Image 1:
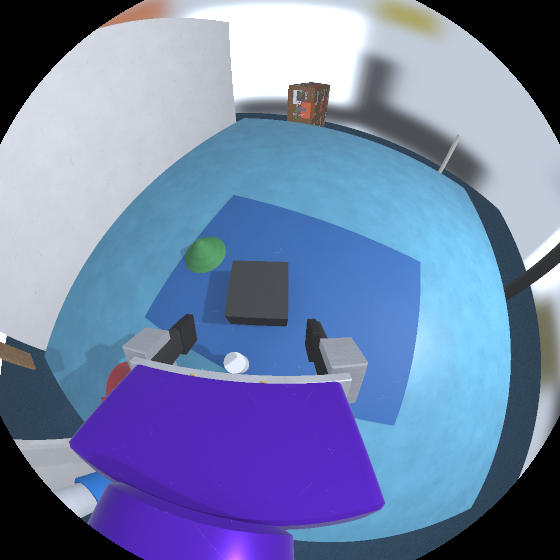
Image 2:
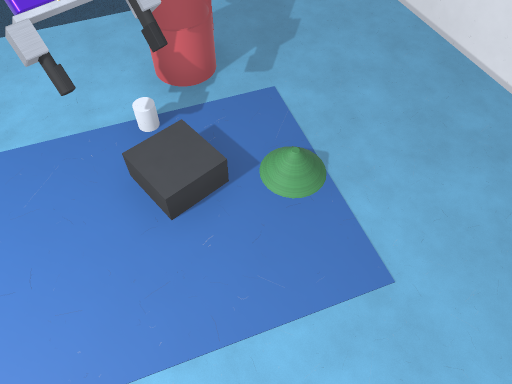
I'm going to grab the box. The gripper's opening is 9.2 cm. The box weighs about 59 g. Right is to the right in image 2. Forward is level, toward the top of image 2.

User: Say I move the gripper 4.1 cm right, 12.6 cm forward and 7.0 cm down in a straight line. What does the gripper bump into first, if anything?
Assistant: The mug
